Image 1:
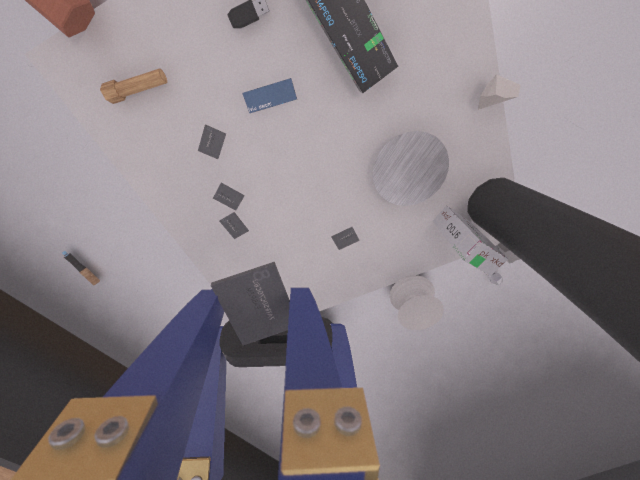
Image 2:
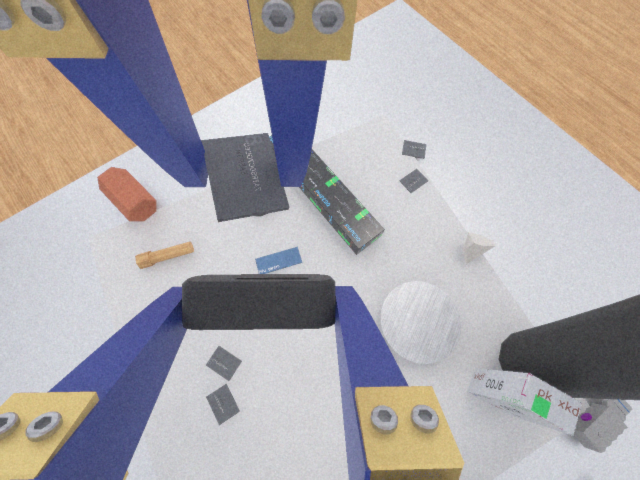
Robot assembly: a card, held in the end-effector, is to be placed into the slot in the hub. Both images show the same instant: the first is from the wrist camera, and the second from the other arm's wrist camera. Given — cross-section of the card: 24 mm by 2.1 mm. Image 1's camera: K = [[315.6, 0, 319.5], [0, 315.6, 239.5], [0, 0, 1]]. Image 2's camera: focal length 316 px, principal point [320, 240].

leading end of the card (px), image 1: [271, 334]
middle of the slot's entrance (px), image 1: [285, 339]
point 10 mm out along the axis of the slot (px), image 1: [284, 330]
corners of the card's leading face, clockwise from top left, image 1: [243, 342], [298, 322], [299, 326], [243, 346]
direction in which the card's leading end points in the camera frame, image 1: [0.24, 0.84, 0.49]
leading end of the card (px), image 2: [254, 214]
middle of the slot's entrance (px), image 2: [272, 278]
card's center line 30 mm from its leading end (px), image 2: [236, 142]
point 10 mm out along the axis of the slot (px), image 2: [272, 250]
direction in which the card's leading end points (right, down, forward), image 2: [0.28, 0.91, -0.32]
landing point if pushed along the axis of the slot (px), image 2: [255, 281]
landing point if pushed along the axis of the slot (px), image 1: [274, 353]
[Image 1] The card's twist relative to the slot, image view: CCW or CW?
CCW
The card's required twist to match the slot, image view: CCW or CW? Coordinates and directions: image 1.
CW
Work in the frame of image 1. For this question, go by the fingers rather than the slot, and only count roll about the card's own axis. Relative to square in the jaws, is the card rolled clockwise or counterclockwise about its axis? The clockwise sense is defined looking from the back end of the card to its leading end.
counterclockwise
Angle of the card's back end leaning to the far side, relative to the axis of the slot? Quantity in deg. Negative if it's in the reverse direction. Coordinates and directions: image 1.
+24
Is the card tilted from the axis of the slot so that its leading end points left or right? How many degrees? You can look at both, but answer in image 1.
right, 12°
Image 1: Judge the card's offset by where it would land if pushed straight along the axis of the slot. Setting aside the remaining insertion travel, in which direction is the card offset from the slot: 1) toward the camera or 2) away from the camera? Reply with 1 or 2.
1
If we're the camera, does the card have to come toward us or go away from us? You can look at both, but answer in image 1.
away from us
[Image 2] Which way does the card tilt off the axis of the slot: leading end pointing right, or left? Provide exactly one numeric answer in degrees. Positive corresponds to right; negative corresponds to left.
+13
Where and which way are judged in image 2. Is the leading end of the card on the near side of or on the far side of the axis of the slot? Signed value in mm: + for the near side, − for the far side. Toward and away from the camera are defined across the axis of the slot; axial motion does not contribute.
+5.9
